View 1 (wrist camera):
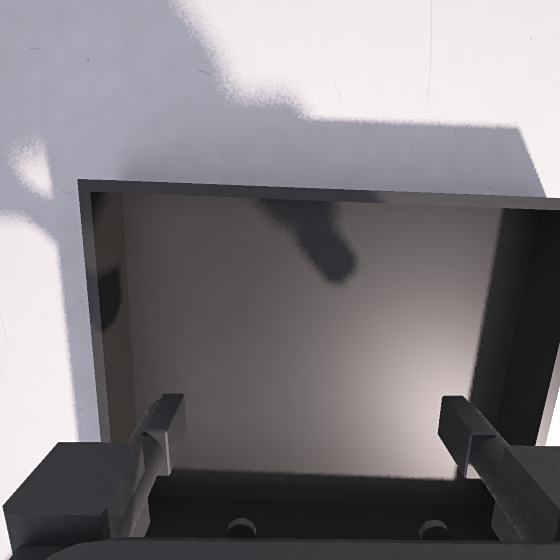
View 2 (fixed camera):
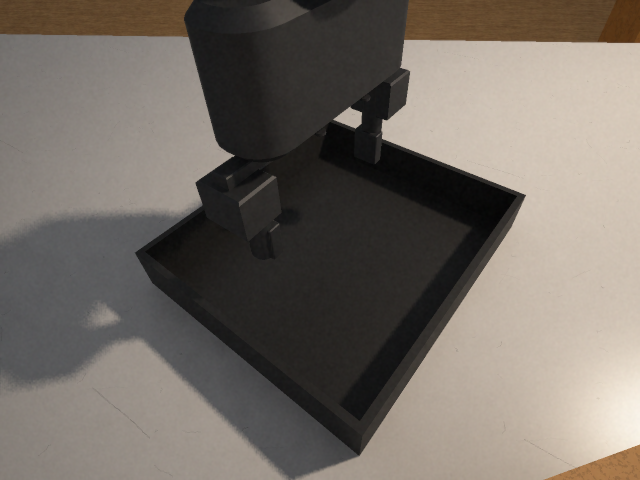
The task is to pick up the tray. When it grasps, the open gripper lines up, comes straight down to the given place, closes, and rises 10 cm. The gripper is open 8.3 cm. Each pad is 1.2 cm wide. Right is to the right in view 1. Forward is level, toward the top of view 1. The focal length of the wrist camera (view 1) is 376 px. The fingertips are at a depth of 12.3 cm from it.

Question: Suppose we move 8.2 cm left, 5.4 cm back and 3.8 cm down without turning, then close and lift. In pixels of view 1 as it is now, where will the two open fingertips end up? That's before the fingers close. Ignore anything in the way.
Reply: (36, 466) and (215, 468)

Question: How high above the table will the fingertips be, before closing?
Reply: 1.2 cm

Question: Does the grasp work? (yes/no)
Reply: yes

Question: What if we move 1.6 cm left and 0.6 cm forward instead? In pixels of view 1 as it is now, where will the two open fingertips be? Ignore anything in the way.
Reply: (136, 397) and (392, 398)
